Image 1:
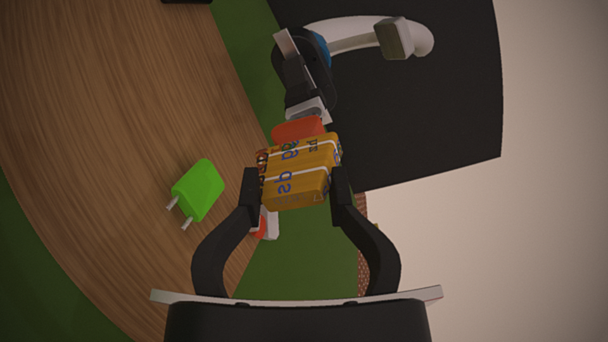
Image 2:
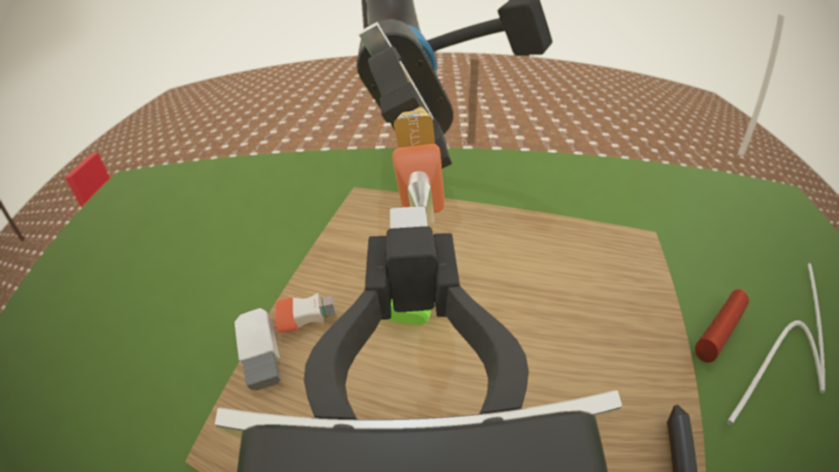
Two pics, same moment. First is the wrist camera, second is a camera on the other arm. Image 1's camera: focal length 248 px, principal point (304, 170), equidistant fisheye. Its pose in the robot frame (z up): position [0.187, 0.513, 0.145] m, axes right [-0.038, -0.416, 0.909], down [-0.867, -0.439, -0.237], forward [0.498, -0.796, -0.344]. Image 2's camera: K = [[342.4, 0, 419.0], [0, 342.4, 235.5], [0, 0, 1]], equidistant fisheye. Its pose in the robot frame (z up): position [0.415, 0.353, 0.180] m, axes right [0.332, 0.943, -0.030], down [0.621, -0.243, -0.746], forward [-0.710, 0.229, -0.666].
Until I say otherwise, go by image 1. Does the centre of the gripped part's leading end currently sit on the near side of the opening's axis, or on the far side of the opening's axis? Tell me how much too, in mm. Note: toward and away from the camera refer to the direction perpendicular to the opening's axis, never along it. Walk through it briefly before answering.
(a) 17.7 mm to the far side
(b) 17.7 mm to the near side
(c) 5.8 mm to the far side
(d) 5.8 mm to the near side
Image 1: leading end at (302, 117), opening at (305, 116)
Image 2: leading end at (422, 215), opening at (408, 236)
Let g be the gap along the axis, d the offset away from image 1's camera, and s the offset to the right in image 1
s ≈ -2.2 mm
In image 1 it looks 0.9 mm out along the axis: 0.53 g + 0.85 d + 0.01 s = 0.9
In image 2 it looks 8.1 mm out along the axis: 0.71 g - 0.29 d + 0.64 s = 8.1
Solving: g = 11.0 mm, d = -5.8 mm
So: d
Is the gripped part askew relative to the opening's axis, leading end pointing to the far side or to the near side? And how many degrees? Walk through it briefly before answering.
If it were straight, the gripped part would be seen about 33° from end-on
It's seen about 31° from end-on
Its back end leans 33 - 31 = 2° to the near side, so its leading end points to the far side
So: Far side, 2 degrees
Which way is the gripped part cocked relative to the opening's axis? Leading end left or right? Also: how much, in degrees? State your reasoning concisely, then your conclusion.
Leading end at (302, 117)
50 mm back along its center line: (296, 162)
If it were straight, that would be at (301, 164)
The difference has a component of 4.1 px left
At about 1.74 px/mm, that's 4.1 / 1.74 = 2.4 mm
Its back end leans asin(2.4 / 50) = 3° that way, so its leading end points right
So: Right, 3 degrees
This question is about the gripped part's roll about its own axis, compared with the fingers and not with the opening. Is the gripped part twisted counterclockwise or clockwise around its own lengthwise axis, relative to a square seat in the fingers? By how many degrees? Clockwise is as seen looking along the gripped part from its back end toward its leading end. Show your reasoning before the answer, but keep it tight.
Across its leading end, its midline runs from (295, 119) to (309, 115)
Square in the fingers, that would run from (295, 116) to (309, 117)
So it's rolled about 20° counterclockwise
So: Counterclockwise, 20 degrees
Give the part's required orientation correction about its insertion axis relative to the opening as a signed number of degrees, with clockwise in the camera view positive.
-6°
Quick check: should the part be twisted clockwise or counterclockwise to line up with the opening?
counterclockwise
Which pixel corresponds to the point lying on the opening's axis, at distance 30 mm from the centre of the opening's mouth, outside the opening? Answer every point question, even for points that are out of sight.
(305, 139)
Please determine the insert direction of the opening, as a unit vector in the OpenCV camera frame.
[0.01, -0.71, 0.71]
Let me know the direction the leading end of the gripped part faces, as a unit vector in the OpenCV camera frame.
[0.06, -0.69, 0.73]
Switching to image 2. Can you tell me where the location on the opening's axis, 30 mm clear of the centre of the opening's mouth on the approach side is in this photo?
(405, 189)
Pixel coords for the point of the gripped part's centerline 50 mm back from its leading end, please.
(418, 154)
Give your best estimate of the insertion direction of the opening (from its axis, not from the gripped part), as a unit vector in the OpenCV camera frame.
[0.08, 0.71, -0.70]
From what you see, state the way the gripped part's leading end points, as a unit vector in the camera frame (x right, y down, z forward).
[0.04, 0.69, -0.72]
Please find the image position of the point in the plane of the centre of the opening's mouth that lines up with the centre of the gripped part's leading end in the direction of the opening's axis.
(424, 233)
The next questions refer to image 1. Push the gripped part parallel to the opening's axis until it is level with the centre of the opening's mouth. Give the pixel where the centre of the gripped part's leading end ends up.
(302, 109)
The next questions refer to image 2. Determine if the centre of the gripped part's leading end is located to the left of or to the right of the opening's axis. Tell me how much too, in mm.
Right, 6.2 mm
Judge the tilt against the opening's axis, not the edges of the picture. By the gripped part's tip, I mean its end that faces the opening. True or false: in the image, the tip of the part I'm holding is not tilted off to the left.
False
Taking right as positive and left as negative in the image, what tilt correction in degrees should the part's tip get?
2°
